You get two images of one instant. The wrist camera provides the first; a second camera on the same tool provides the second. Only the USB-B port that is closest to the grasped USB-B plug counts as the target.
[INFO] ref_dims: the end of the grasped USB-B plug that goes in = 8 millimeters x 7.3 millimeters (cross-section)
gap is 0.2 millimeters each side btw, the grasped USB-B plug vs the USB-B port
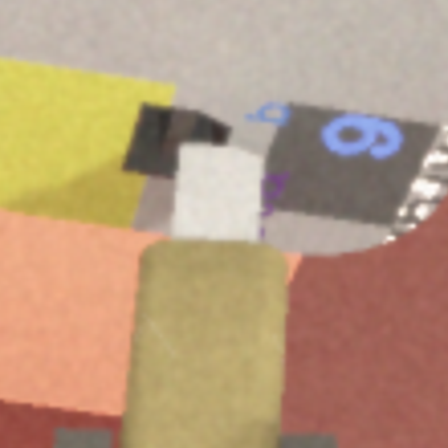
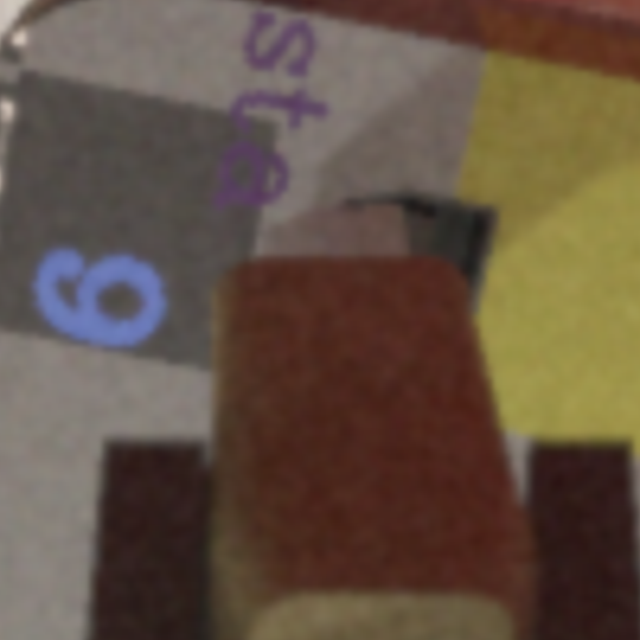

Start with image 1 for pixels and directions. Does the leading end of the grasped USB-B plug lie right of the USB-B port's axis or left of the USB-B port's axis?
right
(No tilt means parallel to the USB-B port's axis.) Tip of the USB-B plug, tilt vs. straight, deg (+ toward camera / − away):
-4°
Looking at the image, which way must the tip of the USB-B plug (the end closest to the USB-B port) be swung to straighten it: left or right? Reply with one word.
left
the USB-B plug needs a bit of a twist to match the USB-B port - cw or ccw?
cw
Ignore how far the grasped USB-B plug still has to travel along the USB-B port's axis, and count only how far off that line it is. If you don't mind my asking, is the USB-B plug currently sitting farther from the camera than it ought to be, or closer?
farther
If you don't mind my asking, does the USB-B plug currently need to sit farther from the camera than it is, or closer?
closer
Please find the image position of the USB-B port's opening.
(177, 144)
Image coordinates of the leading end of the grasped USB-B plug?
(220, 176)
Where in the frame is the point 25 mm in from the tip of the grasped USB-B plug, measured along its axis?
(203, 394)
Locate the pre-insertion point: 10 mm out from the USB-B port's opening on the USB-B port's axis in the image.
(175, 231)
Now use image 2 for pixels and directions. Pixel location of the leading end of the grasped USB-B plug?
(331, 278)
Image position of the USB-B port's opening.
(404, 275)
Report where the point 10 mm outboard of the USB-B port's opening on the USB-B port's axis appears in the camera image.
(406, 320)
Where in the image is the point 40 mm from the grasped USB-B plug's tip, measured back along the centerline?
(366, 563)
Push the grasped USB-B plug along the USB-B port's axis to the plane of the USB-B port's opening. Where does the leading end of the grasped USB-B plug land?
(332, 264)
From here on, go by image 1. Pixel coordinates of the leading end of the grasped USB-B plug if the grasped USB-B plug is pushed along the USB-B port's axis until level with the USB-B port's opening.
(220, 149)
